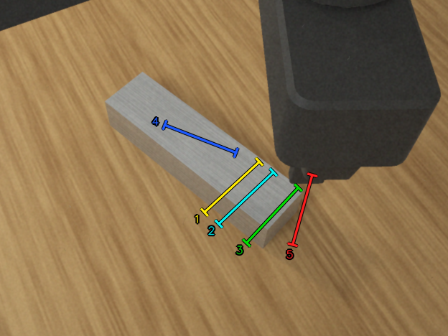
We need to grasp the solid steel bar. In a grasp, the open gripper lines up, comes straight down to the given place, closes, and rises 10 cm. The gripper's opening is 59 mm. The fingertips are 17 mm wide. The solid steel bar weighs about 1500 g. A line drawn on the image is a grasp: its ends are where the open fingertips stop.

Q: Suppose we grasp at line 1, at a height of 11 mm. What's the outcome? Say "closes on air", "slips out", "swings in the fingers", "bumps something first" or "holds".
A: swings in the fingers
